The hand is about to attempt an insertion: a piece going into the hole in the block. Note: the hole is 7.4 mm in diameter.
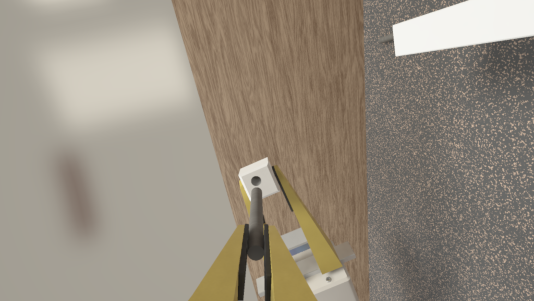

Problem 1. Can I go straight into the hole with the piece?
Not yet. Swing the piece's rear end 4° up in the image, pivoting on its leading end. Move the piece 1 mm left and 3 mm up in the image. Then push it straight in.
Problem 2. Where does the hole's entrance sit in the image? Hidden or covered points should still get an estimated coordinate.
[256, 181]
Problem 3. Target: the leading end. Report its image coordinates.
[256, 192]
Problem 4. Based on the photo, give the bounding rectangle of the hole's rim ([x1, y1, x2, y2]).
[250, 175, 261, 186]
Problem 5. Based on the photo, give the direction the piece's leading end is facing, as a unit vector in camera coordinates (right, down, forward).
[-0.03, -0.22, 0.97]
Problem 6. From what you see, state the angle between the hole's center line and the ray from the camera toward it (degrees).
14°
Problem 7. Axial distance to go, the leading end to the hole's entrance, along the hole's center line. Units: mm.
Hard to tell from nearly end-on: probably 2 to 24 mm. A side view would help.
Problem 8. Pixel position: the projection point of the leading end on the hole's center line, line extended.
[255, 188]
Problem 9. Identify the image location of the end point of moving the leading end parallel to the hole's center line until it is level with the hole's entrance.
[257, 185]
